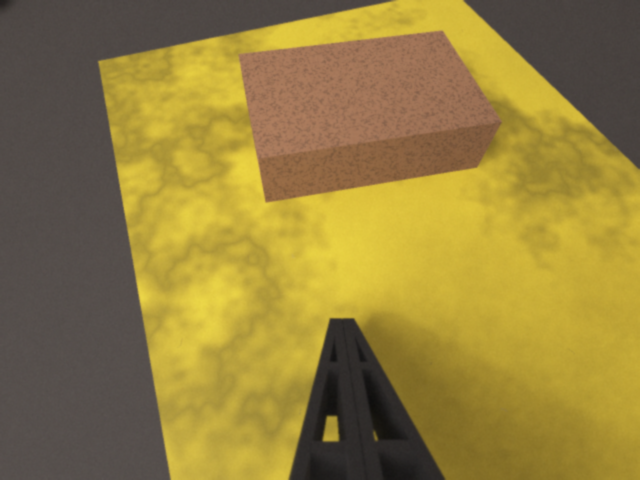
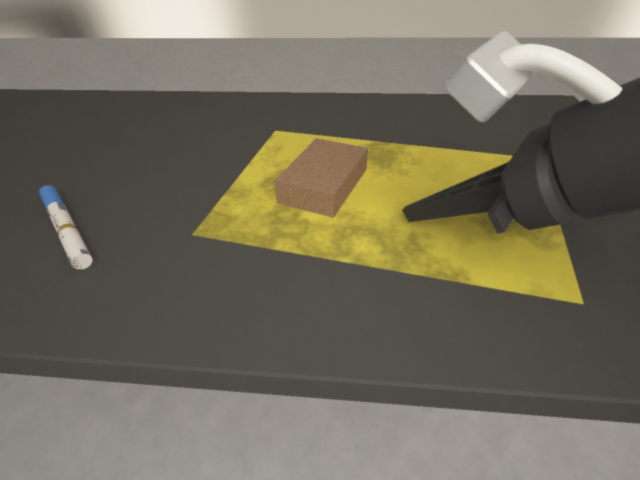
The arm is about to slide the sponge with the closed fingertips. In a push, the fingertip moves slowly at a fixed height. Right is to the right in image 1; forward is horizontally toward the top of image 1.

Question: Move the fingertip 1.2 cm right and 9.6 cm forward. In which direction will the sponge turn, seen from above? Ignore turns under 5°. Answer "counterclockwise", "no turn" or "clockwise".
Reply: no turn

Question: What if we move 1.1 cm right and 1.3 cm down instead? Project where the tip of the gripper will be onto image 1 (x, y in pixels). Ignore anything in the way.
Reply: (370, 348)

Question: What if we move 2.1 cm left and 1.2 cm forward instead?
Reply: (277, 300)
